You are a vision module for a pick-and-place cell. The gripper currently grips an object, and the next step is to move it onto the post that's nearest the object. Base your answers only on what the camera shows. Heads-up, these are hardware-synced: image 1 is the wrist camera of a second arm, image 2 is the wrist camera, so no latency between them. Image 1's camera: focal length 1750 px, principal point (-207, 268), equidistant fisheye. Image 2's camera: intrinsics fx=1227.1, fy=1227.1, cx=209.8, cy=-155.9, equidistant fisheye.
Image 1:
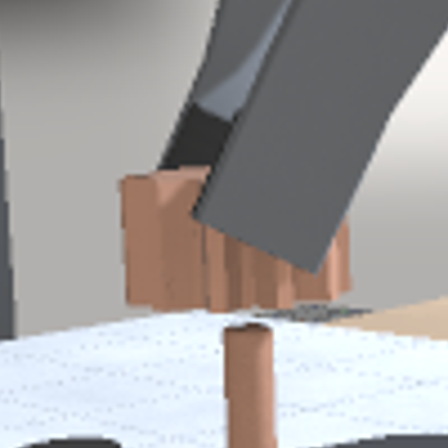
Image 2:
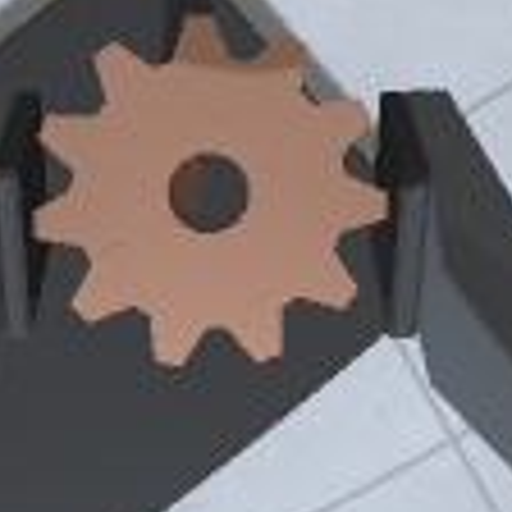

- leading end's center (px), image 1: (238, 296)
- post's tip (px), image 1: (247, 326)
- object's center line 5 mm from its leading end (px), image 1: (236, 259)
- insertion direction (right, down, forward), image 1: [0.08, 0.99, 0.11]
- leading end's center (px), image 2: (209, 185)
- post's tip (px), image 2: (169, 186)
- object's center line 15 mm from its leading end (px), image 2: (208, 192)
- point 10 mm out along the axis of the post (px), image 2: (166, 190)
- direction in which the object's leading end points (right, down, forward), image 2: [0.00, 0.24, 0.97]
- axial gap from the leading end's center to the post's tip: 4 mm
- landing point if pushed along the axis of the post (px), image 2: (209, 184)
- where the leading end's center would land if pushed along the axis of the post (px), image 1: (239, 322)
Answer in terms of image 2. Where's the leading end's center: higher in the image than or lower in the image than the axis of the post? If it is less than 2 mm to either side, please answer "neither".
neither
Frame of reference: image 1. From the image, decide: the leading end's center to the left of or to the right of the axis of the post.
left
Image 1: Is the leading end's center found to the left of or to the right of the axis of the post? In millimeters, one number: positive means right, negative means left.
-1
